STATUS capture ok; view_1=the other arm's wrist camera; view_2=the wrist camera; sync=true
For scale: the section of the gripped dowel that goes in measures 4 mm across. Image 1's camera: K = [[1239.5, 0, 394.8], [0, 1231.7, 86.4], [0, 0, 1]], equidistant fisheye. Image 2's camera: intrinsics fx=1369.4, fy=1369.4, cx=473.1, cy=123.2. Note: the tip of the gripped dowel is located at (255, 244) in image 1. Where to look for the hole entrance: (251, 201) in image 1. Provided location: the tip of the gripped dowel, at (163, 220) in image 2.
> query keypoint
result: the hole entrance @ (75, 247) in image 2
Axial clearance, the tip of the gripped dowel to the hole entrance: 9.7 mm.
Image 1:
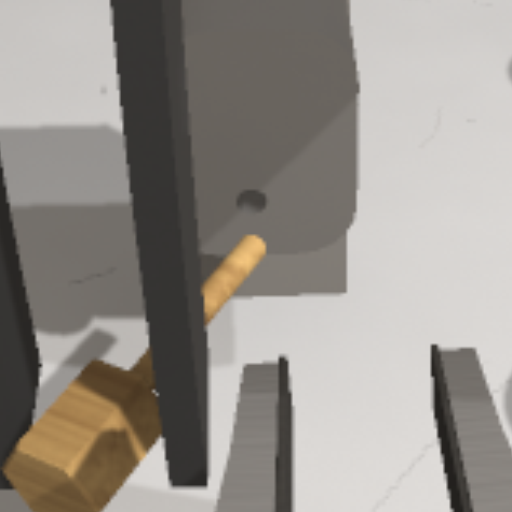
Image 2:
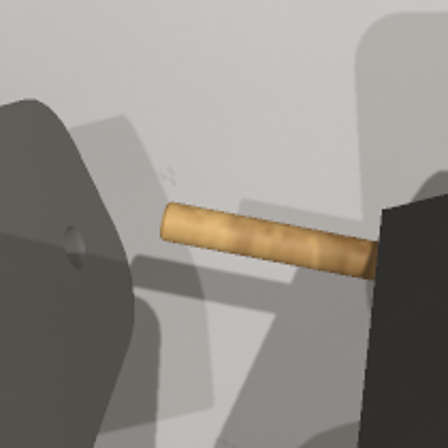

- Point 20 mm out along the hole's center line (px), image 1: (253, 290)
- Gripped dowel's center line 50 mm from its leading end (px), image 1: (59, 479)
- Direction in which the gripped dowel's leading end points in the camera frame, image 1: [0.38, -0.46, 0.80]
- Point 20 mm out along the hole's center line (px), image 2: (260, 201)
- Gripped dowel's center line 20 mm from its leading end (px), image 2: (358, 258)
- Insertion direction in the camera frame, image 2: [-0.96, 0.24, 0.13]
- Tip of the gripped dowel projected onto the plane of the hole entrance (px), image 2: (74, 242)
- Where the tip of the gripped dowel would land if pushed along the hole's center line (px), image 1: (254, 203)
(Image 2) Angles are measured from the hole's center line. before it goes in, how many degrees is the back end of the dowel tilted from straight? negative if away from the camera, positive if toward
-13°
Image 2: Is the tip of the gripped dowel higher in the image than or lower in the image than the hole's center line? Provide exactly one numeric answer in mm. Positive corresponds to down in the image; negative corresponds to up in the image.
-1
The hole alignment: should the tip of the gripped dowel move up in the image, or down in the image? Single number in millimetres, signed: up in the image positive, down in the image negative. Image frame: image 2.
-1
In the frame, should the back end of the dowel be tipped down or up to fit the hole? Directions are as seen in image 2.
up
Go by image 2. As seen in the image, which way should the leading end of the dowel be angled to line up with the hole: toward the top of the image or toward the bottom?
bottom
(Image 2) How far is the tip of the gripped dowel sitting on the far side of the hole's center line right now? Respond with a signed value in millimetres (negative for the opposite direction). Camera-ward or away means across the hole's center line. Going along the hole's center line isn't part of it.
0
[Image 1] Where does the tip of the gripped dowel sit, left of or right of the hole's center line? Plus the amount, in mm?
0 mm
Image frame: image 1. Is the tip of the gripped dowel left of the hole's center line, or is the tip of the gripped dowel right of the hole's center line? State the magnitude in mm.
0 mm
